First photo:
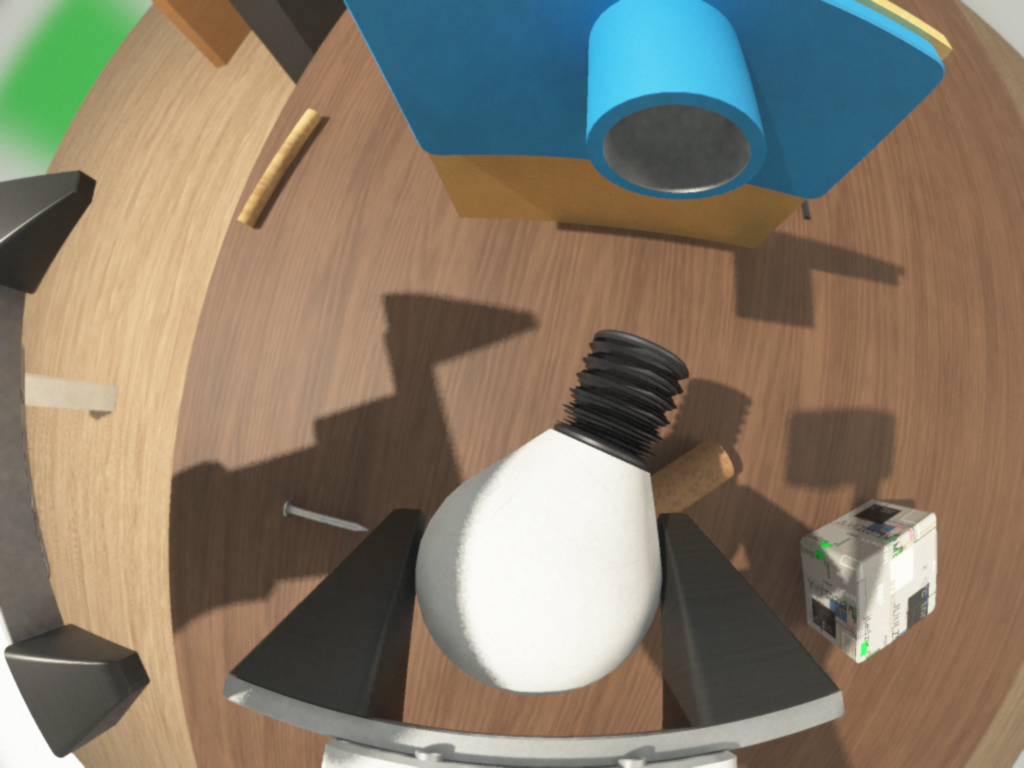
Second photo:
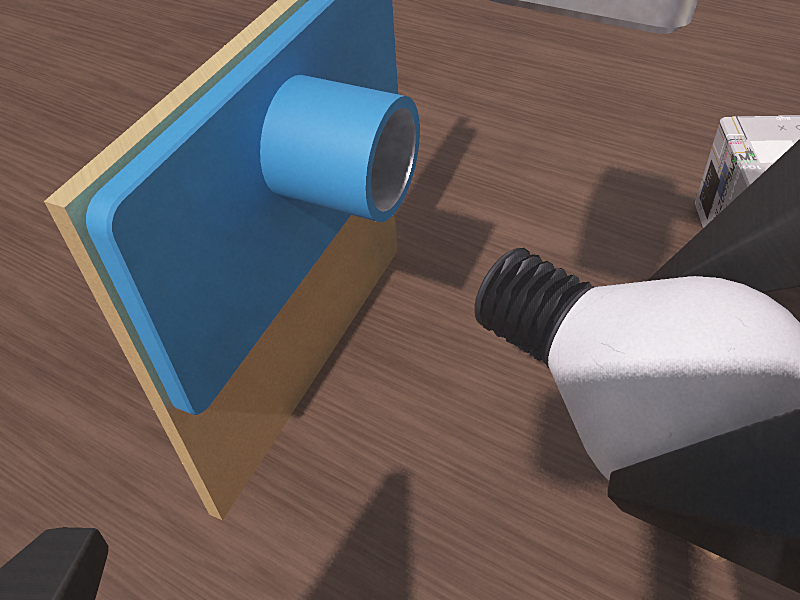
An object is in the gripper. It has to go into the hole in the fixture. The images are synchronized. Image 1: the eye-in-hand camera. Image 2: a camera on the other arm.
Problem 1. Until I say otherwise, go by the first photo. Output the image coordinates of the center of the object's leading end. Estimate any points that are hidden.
(642, 352)
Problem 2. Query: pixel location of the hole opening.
(676, 154)
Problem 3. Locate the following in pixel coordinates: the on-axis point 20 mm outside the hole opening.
(681, 251)
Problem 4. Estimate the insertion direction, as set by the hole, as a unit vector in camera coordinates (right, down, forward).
[0.11, -0.99, 0.08]
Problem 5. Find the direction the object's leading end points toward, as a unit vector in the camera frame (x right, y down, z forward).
[0.42, -0.91, 0.06]
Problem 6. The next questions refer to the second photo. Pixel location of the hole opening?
(394, 160)
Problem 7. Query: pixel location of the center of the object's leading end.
(500, 286)
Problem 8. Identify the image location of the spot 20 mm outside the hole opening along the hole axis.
(465, 177)
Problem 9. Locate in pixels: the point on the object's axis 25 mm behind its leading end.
(573, 327)
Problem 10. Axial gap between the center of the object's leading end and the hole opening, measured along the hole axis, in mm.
30.6 mm
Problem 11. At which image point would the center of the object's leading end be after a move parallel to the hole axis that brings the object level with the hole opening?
(403, 258)
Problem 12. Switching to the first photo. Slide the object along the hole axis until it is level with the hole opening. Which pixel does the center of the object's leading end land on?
(646, 237)
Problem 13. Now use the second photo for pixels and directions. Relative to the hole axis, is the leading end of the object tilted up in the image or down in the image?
Up
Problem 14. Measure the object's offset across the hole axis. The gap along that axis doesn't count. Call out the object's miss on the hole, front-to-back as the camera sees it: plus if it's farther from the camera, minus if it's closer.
+26.9 mm
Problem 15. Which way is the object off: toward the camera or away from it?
Away from the camera, 26.9 mm.
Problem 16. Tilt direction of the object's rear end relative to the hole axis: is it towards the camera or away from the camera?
Towards
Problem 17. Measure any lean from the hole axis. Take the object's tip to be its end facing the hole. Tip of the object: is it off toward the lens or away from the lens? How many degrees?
Away from the lens, 15°
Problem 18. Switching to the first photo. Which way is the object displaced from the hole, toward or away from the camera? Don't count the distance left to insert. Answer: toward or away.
away
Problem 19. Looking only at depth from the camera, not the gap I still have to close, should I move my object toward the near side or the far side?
Toward the near side.
